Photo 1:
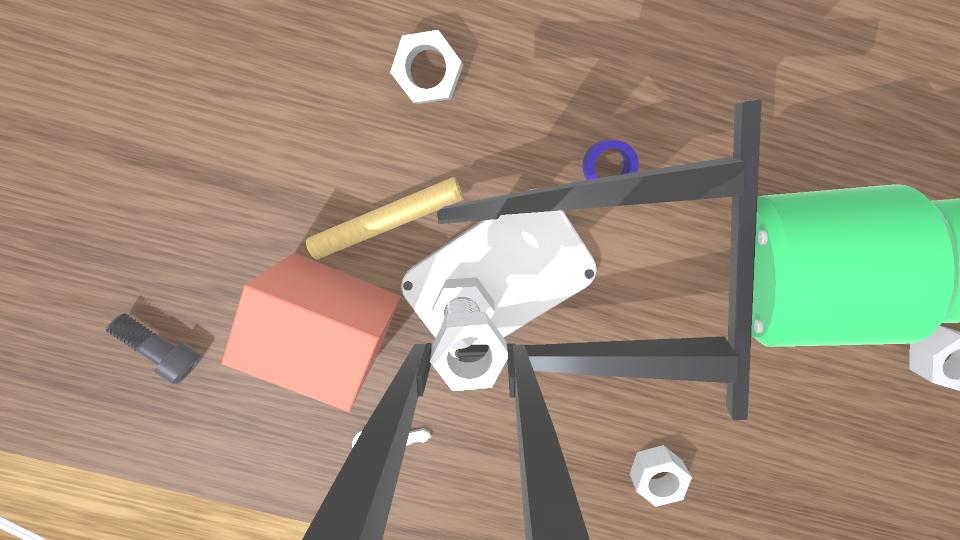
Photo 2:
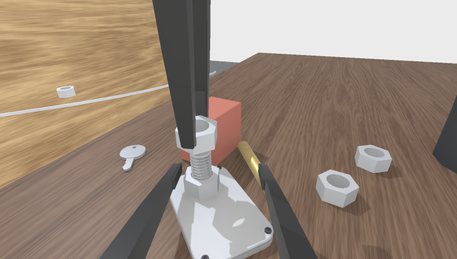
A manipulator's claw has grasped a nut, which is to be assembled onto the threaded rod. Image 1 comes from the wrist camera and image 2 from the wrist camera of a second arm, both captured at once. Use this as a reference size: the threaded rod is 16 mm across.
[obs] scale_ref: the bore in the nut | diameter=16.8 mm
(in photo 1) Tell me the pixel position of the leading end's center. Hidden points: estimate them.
(468, 343)
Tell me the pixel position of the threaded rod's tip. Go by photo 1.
(459, 332)
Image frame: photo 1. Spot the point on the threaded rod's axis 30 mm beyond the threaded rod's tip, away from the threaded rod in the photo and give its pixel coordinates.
(453, 367)
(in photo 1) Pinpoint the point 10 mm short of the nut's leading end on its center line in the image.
(469, 354)
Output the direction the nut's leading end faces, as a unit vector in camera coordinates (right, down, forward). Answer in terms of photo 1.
[-0.06, -0.26, 0.96]
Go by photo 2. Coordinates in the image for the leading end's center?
(197, 142)
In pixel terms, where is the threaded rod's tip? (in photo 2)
(200, 150)
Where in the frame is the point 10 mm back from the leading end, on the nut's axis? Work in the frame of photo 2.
(197, 130)
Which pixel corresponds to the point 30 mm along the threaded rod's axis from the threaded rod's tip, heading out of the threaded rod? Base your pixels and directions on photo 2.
(197, 113)
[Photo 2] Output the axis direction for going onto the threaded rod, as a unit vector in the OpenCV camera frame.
[0.01, 0.90, 0.45]
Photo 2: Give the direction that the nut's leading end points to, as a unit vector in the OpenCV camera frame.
[-0.01, 0.85, 0.52]
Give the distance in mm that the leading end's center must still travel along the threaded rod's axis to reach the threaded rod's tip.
9.8 mm
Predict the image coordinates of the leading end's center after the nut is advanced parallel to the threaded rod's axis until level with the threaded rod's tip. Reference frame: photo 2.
(198, 154)
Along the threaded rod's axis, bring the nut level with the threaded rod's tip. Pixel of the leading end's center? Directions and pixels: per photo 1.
(469, 332)
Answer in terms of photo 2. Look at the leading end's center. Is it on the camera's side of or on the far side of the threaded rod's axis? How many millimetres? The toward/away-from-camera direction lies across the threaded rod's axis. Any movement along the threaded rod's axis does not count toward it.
4.2 mm to the camera's side
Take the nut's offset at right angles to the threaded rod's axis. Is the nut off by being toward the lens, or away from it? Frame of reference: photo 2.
Toward the lens, 4.2 mm.
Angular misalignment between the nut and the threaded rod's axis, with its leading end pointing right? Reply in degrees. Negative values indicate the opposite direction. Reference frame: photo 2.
-1
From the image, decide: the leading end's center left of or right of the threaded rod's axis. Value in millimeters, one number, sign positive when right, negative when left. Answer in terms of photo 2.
-1.3
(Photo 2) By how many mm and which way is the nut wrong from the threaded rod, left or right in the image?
1.3 mm left
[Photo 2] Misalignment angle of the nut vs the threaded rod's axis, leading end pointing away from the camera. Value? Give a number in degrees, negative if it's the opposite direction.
+5
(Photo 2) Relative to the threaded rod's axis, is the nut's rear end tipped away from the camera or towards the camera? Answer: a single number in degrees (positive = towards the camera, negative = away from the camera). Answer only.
+5
